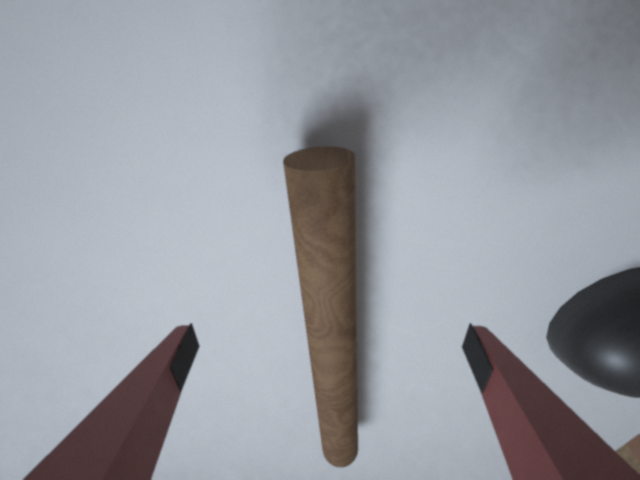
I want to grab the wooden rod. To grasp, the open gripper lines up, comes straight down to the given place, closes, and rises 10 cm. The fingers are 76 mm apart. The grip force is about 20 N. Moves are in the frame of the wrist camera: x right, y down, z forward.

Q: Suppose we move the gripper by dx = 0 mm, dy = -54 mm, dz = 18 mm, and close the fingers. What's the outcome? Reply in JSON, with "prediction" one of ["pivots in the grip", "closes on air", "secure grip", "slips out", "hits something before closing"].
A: {"prediction": "secure grip"}

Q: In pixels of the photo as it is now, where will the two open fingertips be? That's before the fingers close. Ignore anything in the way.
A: (217, 160) and (442, 157)
